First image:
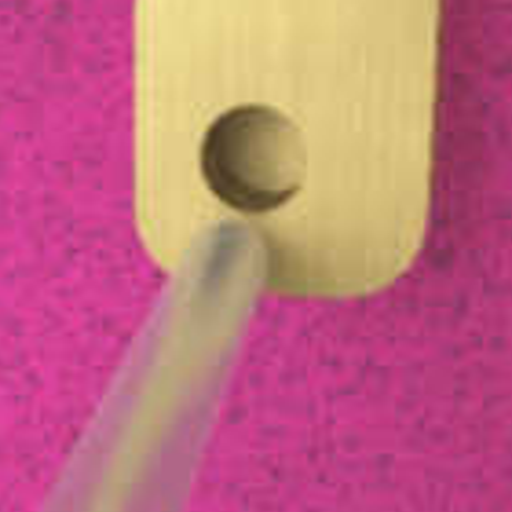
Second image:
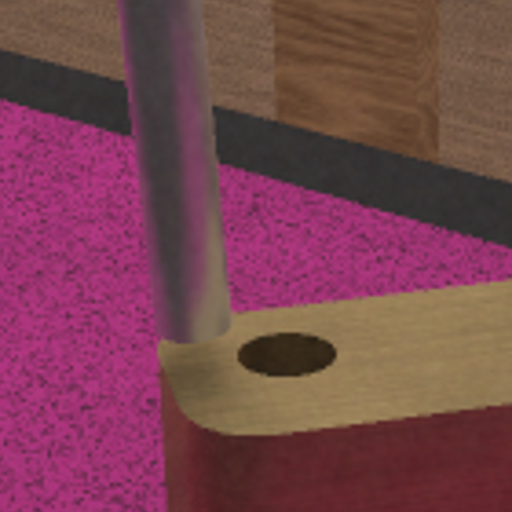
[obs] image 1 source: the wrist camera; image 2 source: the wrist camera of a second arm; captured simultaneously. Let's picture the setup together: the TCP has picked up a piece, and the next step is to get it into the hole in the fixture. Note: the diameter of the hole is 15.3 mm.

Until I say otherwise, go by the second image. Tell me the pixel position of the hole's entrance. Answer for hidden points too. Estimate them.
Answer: [286, 354]
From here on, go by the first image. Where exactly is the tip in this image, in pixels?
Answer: [226, 262]
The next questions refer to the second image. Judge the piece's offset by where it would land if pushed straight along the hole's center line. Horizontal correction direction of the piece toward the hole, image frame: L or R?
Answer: R
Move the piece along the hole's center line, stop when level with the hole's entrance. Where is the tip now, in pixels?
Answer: [195, 358]
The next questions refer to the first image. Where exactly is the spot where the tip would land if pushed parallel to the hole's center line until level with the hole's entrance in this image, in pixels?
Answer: [232, 255]
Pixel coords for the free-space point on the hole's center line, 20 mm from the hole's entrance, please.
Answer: [232, 179]
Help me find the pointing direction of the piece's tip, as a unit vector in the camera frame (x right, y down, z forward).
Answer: [0.06, -0.30, 0.95]
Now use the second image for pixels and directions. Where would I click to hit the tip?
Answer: [193, 324]
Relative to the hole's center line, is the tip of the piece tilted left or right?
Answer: right
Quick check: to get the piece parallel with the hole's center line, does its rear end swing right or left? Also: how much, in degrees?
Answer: right, 3°
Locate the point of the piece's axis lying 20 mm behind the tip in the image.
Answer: [181, 204]
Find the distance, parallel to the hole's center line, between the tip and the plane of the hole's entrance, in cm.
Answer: 0.6 cm
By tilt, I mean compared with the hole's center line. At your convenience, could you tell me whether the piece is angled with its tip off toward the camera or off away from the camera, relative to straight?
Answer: Away
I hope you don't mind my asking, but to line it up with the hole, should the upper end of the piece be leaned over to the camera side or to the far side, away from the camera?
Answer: Far side
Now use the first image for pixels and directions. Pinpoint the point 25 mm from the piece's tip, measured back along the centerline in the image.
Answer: [204, 311]
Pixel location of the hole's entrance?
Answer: [253, 159]
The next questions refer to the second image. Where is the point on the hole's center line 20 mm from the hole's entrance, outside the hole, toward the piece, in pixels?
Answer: [283, 233]
